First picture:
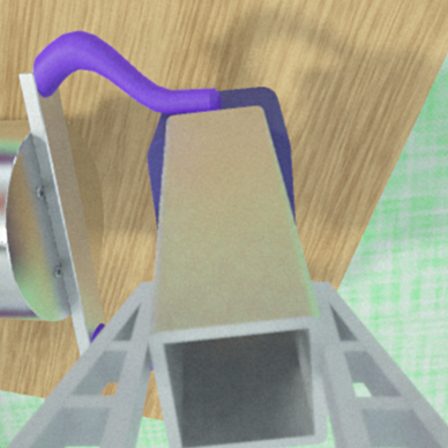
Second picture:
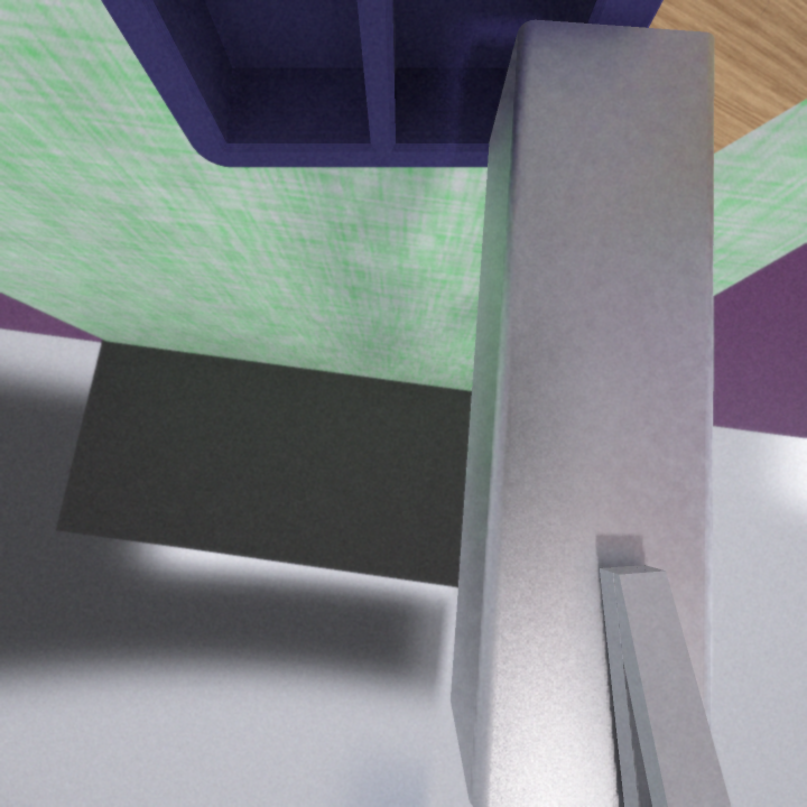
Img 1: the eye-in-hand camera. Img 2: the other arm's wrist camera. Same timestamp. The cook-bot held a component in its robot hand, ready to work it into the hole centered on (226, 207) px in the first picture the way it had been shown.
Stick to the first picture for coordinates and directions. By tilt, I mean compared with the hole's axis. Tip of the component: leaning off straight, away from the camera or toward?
Toward

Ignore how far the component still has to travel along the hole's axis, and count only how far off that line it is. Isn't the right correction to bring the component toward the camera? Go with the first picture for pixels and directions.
No

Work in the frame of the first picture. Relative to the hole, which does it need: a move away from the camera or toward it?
away

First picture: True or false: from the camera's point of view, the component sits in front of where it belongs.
True

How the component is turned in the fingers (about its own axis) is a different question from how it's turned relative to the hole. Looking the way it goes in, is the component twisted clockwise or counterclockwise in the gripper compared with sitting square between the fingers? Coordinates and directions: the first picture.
It's twisted counterclockwise in the gripper.

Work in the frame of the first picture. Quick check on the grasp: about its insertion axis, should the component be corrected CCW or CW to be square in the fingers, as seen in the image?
CW

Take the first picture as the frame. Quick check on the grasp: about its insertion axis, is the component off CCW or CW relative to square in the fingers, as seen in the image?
CCW

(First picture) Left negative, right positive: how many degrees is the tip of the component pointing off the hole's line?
-3°

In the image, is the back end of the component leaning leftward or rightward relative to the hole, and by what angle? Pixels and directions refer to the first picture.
Rightward, 3°

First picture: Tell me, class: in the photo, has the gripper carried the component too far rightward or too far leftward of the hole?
It has carried it too far leftward.
